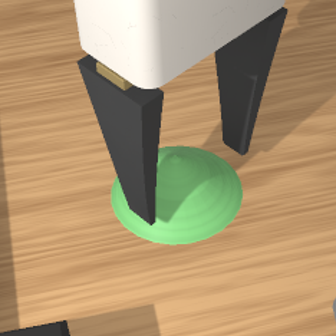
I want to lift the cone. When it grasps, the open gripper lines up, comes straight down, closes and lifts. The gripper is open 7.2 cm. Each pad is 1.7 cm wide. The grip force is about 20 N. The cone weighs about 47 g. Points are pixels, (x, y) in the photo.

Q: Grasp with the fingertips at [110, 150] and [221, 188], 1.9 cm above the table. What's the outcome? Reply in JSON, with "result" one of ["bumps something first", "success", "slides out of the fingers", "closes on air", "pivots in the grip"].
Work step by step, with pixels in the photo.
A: Way in: clear.
The fingers overlap it by 1.1 cm from their tips.
They meet a corner or a slope.
That's too steep for friction to hold.
Answer: {"result": "slides out of the fingers"}
